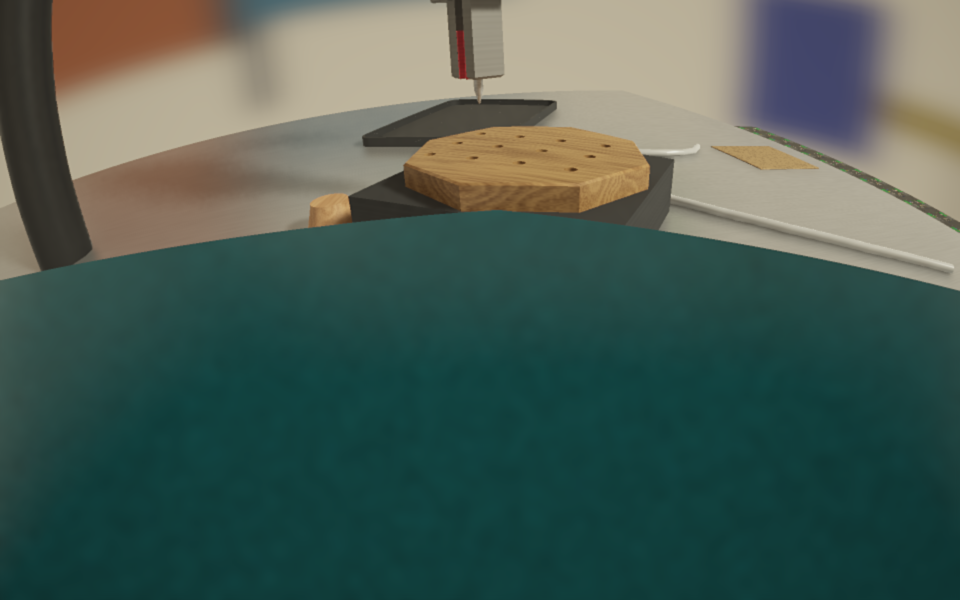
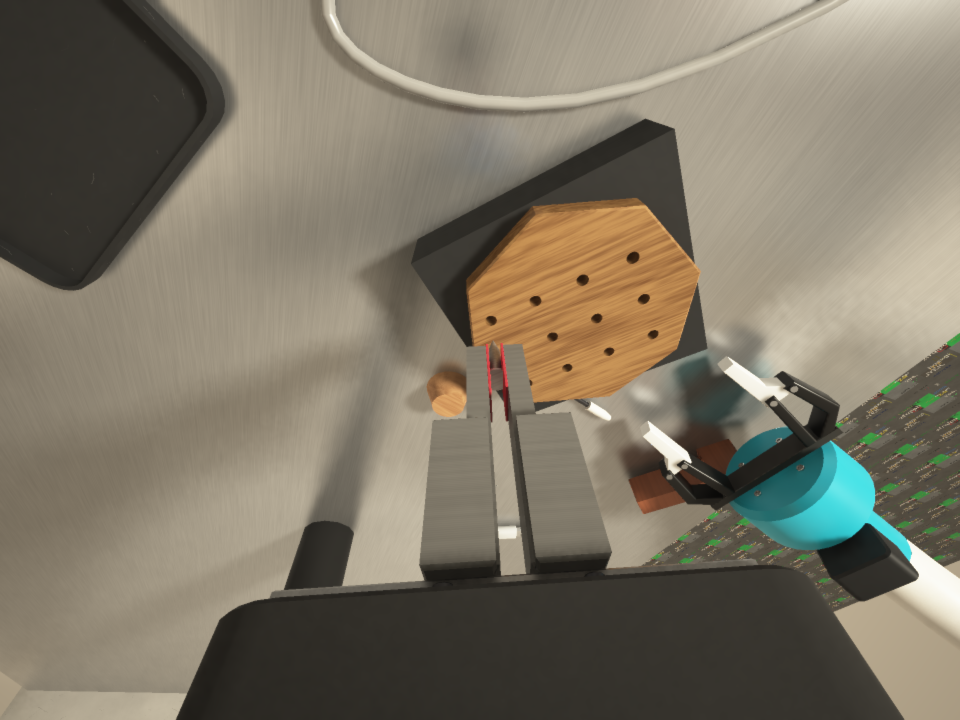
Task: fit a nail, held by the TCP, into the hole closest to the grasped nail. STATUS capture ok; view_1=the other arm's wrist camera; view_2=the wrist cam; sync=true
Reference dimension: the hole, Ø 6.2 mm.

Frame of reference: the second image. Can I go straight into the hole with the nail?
Yes. It's lined up and straight, so slide it straight in.
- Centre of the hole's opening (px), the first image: (481,133)
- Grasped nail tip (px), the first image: (479,103)
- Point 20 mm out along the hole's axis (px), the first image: (479,100)
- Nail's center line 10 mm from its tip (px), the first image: (478,86)
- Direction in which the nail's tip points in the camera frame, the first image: [0.05, 0.85, 0.53]
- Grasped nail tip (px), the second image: (492,341)
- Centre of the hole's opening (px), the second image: (490,320)
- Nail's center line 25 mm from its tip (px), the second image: (495,374)
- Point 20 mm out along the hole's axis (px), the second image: (493,343)
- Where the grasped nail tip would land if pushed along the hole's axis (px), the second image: (490,320)
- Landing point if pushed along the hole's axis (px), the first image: (481,133)
